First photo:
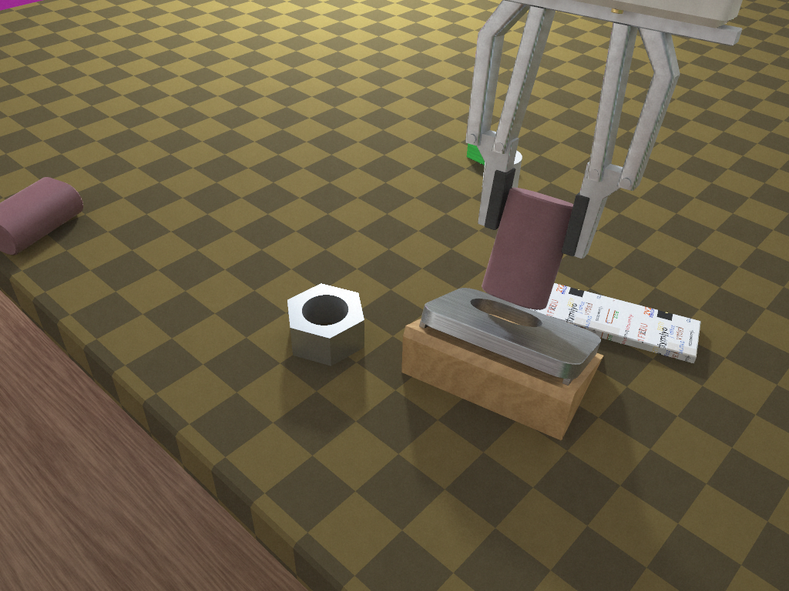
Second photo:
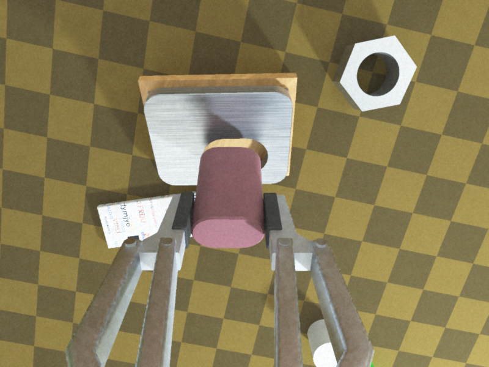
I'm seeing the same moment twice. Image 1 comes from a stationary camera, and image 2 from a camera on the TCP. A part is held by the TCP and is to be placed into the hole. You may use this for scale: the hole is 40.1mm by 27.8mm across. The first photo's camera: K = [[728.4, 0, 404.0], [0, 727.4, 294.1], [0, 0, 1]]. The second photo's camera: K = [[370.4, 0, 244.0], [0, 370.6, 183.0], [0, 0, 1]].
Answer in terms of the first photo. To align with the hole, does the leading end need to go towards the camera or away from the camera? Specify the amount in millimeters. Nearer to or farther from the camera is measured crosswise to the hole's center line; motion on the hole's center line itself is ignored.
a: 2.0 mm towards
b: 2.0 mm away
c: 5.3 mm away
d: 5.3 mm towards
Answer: c
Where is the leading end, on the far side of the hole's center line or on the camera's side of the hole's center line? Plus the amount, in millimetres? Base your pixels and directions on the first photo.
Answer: 5.3 mm to the camera's side
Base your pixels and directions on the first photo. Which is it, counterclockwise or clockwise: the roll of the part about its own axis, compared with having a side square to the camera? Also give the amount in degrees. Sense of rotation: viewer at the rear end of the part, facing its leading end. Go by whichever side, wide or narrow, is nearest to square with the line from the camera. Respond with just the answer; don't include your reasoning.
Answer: 15° clockwise
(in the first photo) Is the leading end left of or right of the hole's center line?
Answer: right
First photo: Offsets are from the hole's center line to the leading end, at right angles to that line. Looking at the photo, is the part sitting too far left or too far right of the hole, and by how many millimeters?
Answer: Too far right, 1.5 mm
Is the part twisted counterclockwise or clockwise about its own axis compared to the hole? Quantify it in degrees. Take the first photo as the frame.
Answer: 2° clockwise
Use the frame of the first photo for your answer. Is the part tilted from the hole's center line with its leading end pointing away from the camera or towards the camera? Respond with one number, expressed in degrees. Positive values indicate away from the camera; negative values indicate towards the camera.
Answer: 0
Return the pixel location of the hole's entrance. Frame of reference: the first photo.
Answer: [506, 312]
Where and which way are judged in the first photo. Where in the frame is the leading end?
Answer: [513, 297]
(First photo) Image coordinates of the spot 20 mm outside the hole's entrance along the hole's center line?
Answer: [516, 277]
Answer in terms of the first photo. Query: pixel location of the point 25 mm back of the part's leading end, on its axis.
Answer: [527, 252]
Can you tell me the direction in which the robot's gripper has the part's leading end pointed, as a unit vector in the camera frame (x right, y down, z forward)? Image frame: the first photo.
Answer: [-0.24, 0.93, 0.28]
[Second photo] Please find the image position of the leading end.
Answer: [230, 161]
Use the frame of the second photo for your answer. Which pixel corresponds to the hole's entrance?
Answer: [235, 157]
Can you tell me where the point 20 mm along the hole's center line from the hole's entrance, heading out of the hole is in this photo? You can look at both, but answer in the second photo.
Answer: [235, 179]
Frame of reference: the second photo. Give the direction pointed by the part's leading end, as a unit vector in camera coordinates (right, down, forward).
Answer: [-0.01, -0.68, 0.73]
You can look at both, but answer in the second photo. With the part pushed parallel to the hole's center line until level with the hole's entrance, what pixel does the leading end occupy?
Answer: [230, 151]
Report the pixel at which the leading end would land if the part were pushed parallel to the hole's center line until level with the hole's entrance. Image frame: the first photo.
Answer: [507, 315]
